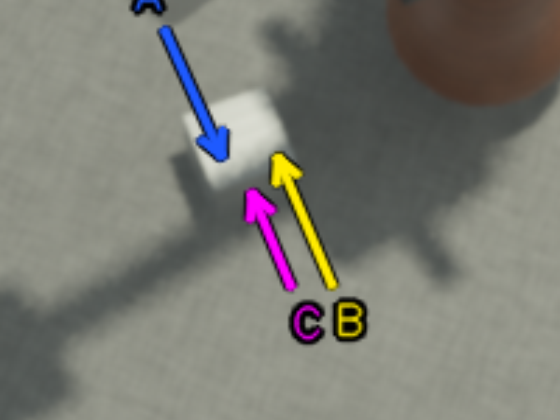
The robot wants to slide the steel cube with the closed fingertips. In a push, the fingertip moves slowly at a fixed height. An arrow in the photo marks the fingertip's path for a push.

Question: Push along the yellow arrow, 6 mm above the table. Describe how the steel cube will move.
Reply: It slides, and turns counterclockwise by about 45° (seen from above).
